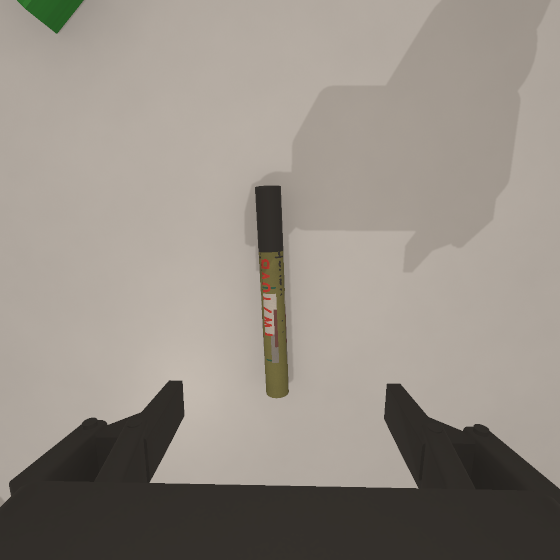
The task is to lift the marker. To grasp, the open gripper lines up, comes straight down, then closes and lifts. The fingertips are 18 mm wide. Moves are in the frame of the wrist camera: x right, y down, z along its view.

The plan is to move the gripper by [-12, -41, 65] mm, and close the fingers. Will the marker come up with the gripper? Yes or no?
No

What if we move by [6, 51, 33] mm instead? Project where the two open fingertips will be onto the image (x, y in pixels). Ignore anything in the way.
[212, 470] and [376, 473]

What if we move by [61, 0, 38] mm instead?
[311, 373] and [471, 375]

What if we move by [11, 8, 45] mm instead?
[225, 383] and [378, 386]

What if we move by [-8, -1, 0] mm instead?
[166, 395] and [367, 398]

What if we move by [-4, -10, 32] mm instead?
[193, 358] and [357, 360]

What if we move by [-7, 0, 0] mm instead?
[168, 398] and [369, 401]

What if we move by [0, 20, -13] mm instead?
[174, 460] and [395, 464]

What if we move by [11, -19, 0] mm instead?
[209, 356] and [411, 359]
